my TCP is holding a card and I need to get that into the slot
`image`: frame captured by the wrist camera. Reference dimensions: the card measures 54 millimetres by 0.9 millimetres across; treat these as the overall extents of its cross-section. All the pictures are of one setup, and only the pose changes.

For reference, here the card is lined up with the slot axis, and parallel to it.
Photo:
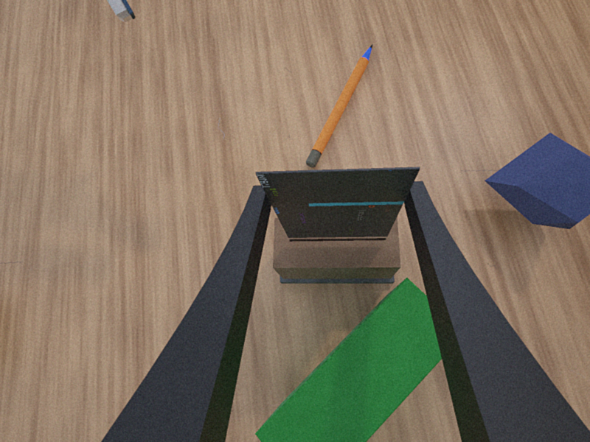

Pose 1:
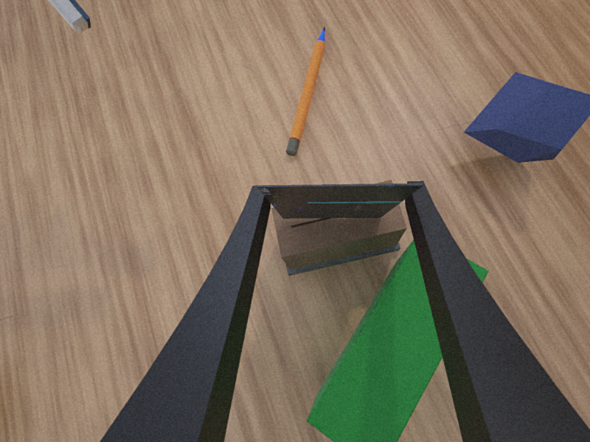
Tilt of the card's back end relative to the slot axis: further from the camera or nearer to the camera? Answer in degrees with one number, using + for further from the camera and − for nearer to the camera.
-11
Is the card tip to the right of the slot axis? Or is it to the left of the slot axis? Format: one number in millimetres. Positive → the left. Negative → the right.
+4
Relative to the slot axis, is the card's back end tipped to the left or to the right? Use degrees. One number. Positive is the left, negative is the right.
-3
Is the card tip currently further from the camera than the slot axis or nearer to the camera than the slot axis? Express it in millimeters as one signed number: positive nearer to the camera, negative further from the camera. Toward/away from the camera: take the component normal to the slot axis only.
+1
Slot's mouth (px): [338, 215]

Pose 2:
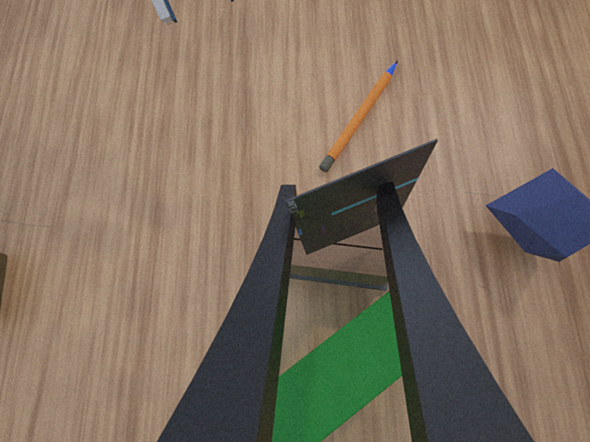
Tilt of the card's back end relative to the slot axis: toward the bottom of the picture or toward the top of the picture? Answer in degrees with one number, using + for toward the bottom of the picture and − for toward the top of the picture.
0
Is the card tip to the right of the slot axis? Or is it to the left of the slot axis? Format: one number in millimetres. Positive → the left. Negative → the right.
-8
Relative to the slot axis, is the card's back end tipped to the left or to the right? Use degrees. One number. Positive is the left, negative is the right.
0
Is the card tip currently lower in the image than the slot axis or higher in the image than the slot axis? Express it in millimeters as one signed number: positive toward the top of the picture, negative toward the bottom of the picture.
-1
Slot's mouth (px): [336, 243]

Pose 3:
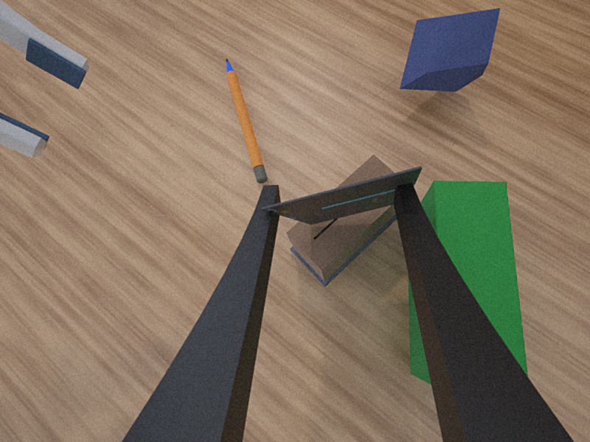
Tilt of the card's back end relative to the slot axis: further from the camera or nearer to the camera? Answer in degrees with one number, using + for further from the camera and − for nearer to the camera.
-14
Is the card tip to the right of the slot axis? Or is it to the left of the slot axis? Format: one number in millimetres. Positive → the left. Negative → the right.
-5
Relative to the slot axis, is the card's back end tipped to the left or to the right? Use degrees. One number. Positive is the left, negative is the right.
+6
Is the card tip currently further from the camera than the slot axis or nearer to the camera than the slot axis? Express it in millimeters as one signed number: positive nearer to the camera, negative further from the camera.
+5
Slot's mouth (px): [348, 207]

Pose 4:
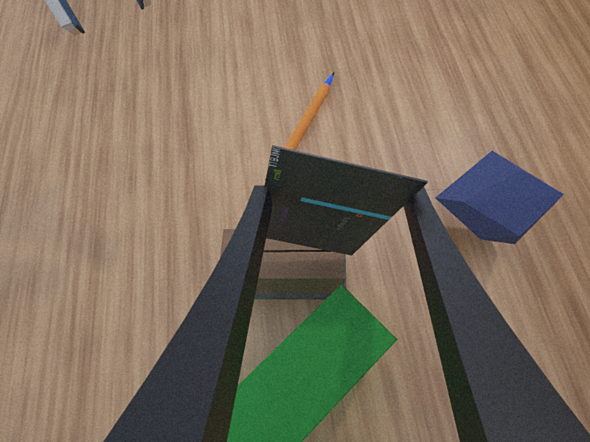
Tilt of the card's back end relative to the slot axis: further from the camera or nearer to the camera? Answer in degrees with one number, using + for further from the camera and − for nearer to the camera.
-5
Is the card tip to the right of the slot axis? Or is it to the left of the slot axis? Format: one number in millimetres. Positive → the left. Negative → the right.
-12
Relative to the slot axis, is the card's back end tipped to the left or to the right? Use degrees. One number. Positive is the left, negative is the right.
-14
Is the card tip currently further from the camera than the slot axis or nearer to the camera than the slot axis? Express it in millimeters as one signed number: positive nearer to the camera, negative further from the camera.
+4
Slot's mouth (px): [283, 251]

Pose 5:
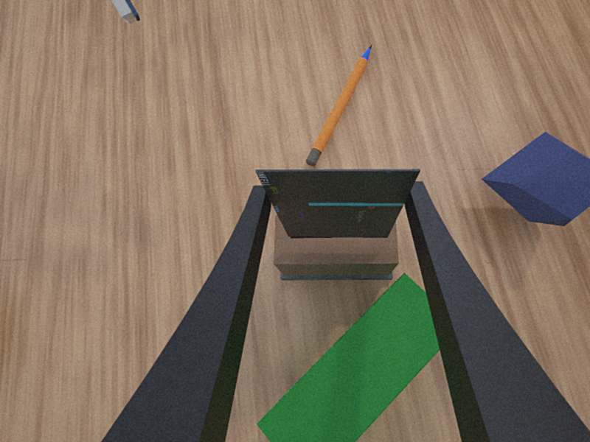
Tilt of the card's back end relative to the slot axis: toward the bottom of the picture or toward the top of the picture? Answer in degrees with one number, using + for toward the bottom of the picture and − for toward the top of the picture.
0
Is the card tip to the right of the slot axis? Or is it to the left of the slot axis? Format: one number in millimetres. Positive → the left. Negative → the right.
0
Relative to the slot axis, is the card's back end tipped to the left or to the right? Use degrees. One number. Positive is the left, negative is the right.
0
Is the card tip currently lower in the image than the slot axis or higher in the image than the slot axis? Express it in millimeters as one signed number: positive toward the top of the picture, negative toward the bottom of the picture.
-3
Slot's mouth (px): [336, 236]
